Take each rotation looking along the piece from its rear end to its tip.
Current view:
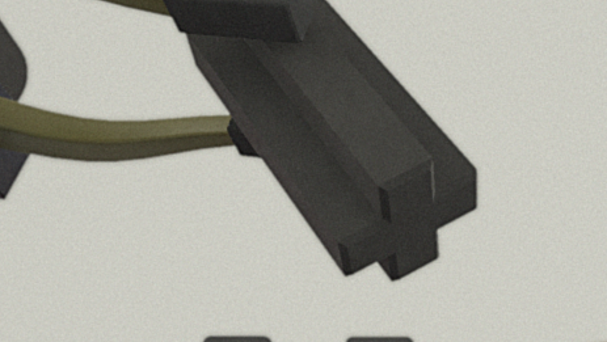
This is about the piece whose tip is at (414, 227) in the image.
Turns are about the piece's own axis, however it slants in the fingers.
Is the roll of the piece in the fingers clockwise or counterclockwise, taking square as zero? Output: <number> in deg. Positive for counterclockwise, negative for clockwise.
6

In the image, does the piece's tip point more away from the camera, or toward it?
Toward
